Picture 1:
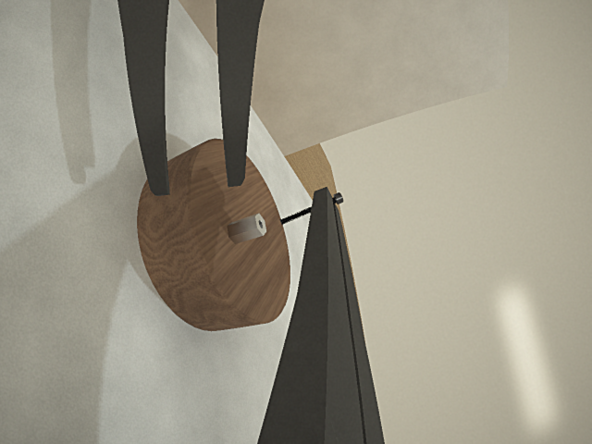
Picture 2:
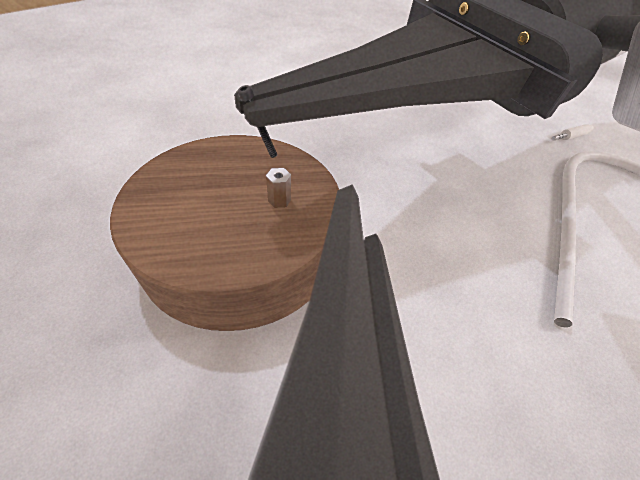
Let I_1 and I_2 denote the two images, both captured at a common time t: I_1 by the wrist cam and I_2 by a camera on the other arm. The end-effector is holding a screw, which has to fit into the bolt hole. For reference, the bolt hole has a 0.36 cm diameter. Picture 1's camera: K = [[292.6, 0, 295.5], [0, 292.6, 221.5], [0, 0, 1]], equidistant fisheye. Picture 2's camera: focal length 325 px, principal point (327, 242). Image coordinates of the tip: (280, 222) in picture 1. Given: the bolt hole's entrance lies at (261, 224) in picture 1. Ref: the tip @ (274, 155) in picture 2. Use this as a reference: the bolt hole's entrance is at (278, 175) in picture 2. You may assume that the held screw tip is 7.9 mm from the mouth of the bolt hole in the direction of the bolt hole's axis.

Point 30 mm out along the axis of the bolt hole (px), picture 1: (329, 201)
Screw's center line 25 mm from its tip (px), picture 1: (336, 199)
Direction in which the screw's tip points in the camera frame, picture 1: [-0.92, 0.38, -0.01]
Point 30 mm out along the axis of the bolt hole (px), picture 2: (275, 102)
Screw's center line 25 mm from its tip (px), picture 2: (246, 95)
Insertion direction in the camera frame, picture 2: [-0.08, 0.63, 0.77]
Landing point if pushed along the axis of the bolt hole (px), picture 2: (274, 172)
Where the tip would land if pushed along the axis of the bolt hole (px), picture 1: (263, 227)

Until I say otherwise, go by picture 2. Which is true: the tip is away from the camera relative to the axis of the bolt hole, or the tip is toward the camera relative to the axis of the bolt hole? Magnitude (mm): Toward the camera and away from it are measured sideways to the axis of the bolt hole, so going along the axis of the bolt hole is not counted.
Away, 2.0 mm

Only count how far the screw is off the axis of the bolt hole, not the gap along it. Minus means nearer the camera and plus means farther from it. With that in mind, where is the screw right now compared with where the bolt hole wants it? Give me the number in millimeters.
+2.0 mm

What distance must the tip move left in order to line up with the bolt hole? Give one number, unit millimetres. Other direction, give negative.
-1.4

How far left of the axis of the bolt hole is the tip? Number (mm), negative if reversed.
+1.4

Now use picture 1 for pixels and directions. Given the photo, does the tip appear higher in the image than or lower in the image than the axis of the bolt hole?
Lower

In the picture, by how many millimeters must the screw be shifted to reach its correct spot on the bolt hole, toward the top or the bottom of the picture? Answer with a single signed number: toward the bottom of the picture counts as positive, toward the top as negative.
-1.7 mm

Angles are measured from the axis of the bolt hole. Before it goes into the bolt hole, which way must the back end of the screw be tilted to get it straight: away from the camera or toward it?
The back end must be tilted 17° toward the camera.
